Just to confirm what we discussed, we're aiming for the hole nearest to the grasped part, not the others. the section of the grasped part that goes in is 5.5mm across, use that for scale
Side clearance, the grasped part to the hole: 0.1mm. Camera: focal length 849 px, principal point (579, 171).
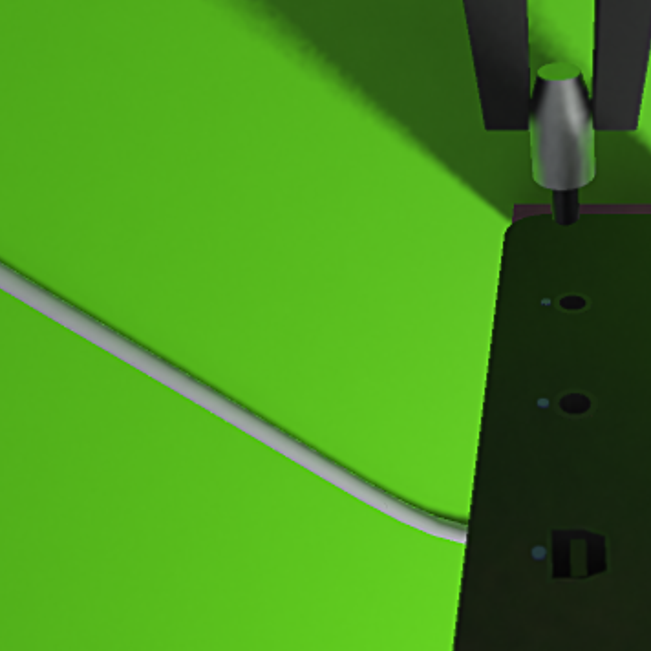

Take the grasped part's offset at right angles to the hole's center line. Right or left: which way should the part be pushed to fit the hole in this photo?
It should be pushed to the right.
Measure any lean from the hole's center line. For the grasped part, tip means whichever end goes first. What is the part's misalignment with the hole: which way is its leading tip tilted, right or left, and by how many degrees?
Right, 2 degrees
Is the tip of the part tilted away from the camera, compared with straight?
Yes
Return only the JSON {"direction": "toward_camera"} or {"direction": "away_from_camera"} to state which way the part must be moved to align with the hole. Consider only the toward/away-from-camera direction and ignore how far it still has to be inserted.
{"direction": "away_from_camera"}
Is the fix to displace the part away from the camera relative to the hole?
Yes
